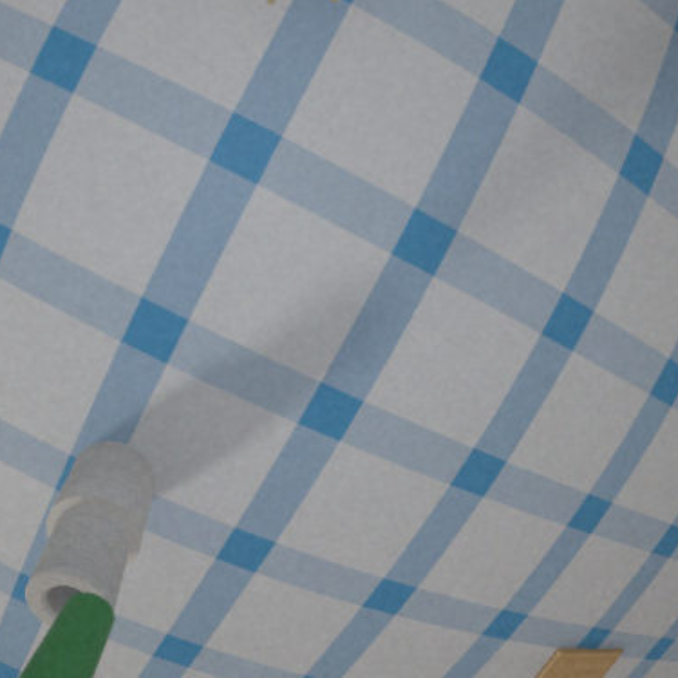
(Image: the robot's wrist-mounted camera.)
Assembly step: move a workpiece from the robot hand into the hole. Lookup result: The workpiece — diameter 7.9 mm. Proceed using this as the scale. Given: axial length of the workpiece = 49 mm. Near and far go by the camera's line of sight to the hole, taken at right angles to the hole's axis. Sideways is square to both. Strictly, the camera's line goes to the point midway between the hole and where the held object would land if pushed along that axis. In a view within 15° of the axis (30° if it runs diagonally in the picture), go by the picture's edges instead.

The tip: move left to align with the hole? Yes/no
yes
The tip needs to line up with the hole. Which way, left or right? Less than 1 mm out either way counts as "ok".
left
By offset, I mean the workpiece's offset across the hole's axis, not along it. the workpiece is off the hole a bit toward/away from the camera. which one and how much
toward, 7.8 mm
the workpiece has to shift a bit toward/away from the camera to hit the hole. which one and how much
away, 7.8 mm
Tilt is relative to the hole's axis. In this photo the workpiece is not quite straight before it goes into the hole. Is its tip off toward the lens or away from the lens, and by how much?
Away from the lens, 19°
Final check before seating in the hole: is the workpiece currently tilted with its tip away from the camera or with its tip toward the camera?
It is tilted with its tip 19° away from the camera.
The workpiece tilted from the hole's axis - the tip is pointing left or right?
right
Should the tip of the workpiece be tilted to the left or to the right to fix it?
The tip should be tilted to the left.
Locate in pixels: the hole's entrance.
[68, 605]
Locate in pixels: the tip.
[88, 615]
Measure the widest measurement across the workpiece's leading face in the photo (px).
52 px
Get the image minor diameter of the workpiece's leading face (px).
43 px
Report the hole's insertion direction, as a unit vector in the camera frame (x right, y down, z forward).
[-0.05, -0.14, 0.99]
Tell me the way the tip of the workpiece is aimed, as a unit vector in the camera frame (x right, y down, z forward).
[-0.09, 0.19, 0.98]
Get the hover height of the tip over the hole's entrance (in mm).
7.9 mm
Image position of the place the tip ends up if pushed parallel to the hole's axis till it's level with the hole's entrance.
[98, 583]
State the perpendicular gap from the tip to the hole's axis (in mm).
8.6 mm
